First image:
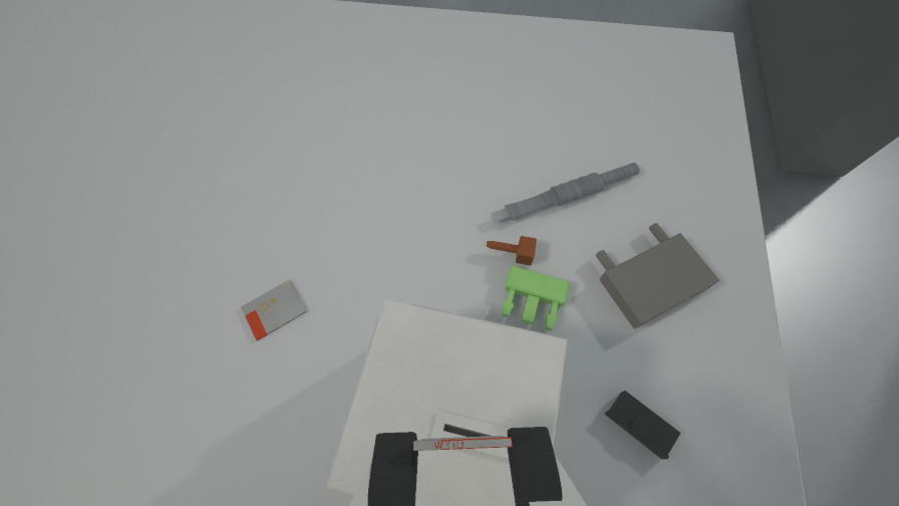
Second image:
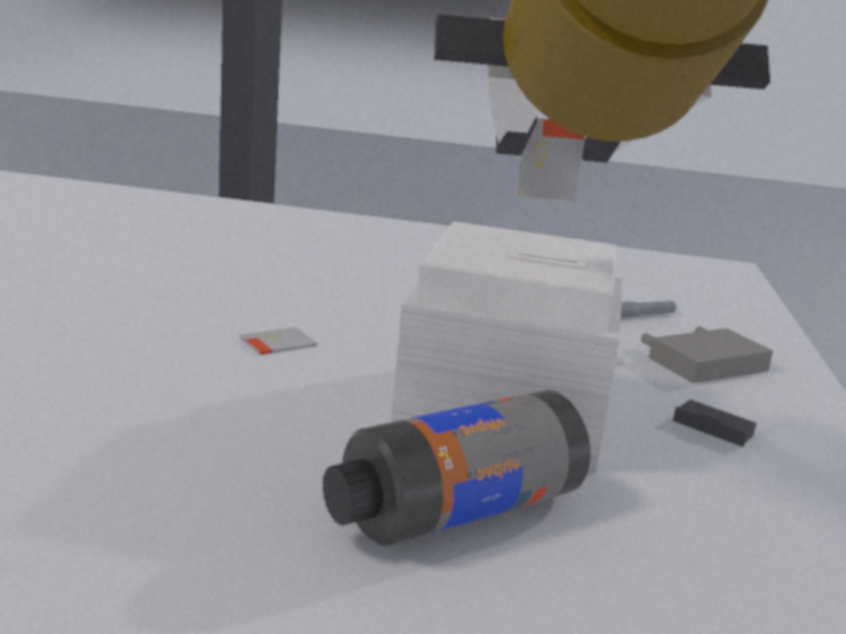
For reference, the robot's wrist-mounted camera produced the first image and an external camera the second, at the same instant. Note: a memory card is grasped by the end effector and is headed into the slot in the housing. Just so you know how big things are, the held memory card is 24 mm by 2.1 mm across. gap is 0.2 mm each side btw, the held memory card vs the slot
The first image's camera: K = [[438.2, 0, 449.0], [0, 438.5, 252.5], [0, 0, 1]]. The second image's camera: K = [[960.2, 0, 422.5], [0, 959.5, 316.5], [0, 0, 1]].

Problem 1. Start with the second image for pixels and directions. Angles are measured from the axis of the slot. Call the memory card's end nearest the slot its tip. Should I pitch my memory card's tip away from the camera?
No.

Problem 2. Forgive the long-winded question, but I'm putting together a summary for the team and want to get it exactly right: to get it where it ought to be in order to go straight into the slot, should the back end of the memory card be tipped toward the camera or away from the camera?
Away

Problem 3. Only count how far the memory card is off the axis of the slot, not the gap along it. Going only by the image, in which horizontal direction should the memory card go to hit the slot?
Rightward

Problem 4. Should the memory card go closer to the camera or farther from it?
Farther
